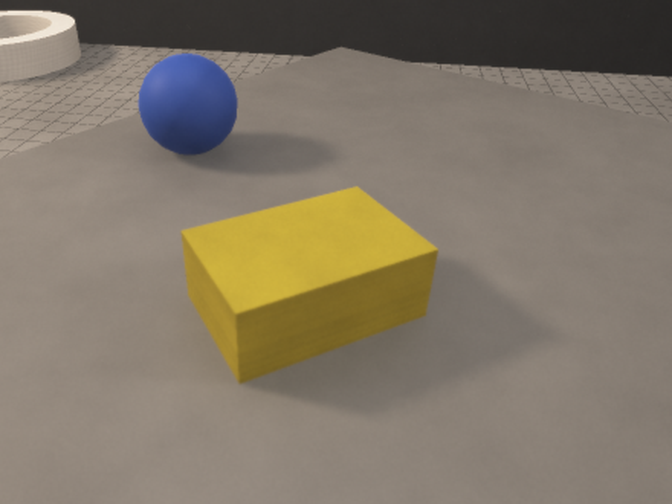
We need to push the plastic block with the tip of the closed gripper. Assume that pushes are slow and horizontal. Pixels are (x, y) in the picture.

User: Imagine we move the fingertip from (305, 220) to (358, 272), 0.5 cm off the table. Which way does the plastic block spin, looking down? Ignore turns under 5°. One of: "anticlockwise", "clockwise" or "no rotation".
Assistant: clockwise
